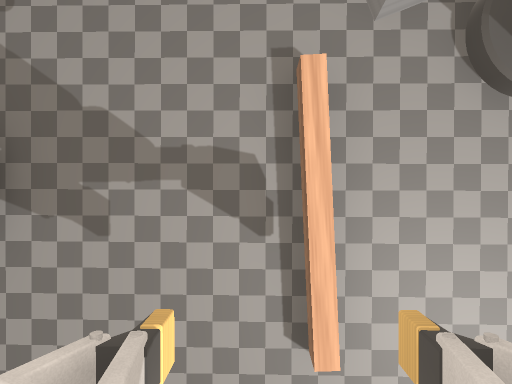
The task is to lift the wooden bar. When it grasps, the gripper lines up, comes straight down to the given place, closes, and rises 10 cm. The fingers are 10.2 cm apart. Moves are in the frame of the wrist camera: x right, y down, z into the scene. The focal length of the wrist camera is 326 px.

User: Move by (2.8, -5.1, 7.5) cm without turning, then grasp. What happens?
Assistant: It's held firmly, and lifts cleanly.

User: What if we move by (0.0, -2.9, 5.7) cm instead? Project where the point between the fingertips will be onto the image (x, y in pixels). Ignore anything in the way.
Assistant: (277, 250)

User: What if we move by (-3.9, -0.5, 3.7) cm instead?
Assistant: (210, 299)
